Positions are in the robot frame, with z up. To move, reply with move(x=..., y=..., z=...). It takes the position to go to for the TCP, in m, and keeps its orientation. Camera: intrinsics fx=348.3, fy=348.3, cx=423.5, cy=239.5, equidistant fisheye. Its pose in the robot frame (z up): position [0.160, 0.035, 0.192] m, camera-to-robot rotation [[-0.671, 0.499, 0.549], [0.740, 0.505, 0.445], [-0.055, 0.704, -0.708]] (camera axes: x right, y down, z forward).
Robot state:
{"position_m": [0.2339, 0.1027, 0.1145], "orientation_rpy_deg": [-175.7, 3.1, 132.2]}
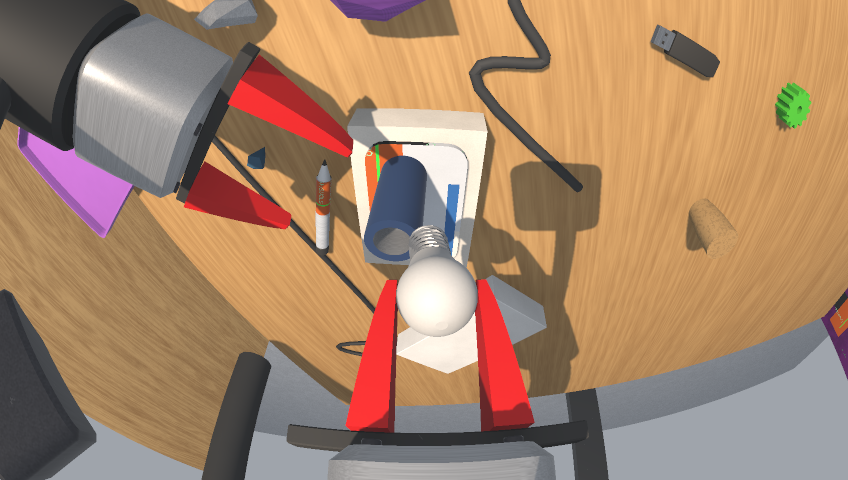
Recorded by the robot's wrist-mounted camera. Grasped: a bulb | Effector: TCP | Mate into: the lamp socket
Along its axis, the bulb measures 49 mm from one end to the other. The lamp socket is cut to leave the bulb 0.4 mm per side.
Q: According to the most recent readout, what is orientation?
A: [-175.7, 3.1, 132.2]

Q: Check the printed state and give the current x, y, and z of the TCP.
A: [0.2339, 0.1027, 0.1145]

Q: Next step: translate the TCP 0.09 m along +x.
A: move(x=0.3239, y=0.1027, z=0.1145)

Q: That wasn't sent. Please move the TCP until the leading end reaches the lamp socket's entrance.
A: move(x=0.2495, y=0.0948, z=0.1099)
